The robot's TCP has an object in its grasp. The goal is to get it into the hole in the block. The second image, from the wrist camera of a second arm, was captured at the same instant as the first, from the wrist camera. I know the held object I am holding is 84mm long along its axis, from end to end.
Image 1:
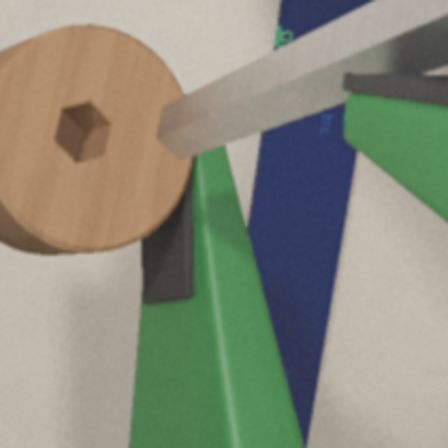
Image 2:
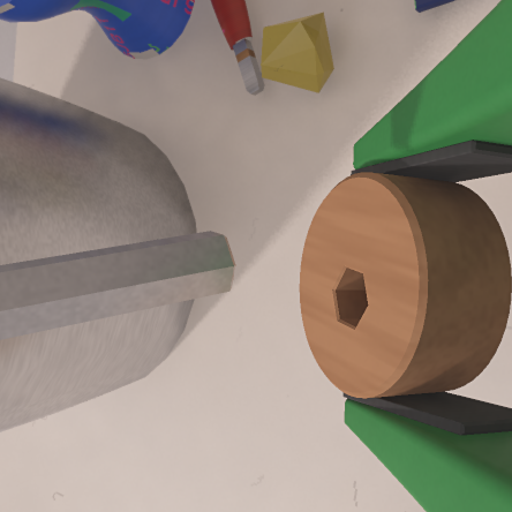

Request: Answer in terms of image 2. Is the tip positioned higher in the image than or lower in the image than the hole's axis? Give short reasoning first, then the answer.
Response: Tip at [223, 260], hole at [349, 297]
Gap along the axis ≈ 20.9 mm
Pushed straight in, it lands at [355, 264]
Its miss has a component of 32.6 px up in the image
Scale that way ≈ 6.72 px/mm
Offset = 32.6 / 6.72 = 4.9 mm
Answer: Higher

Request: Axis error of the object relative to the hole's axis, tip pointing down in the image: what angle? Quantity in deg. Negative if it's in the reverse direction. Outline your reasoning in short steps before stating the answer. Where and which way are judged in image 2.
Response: Tip at [223, 260]
20 mm back along its center line: [69, 289]
If it were straight, that would be at [66, 255]
The difference has a component of 34.0 px down in the image
At about 8.45 px/mm, that's 34.0 / 8.45 = 4.0 mm
Its tail end leans asin(4.0 / 20) = 12° that way, so its tip points up in the image
Answer: -12

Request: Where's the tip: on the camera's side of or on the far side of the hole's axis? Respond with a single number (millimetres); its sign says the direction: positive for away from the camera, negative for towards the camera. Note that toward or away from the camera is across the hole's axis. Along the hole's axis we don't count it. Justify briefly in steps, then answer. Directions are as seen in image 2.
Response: Image 2: tip at [223, 260], hole at [349, 297]
Image 1: tip at [184, 128], hole at [84, 132]
Let g be the gap along the axis, d the offset away from image 2's camera, and s the offset downward in image 2
s ≈ -4.8 mm
In image 2 it looks 16.7 mm out along the axis: 0.84 g + 0.55 d + 0.01 s = 16.7
In image 1 it looks 2.6 mm across the axis (down is positive): -0.96 d - 0.27 s = 2.6
Solving: g = 20.8 mm, d = -1.4 mm
Answer: -1.4

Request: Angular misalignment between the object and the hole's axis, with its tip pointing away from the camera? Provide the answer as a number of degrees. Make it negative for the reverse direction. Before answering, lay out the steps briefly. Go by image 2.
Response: If it were straight, the object would be seen about 67° from end-on
It's seen about 68° from end-on
Its tail end leans 68 - 67 = 1° away from the camera, so its tip points towards the camera
Answer: -1

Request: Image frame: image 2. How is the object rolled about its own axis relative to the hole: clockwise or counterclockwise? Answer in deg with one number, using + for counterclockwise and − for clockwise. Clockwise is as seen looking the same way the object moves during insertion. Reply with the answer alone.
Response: +2
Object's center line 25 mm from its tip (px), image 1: [248, 101]
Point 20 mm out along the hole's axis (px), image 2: [225, 296]
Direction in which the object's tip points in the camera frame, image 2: [0.84, -0.20, 0.50]
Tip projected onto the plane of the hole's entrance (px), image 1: [114, 143]

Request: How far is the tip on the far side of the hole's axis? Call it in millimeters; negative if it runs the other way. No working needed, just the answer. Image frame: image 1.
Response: +4.3
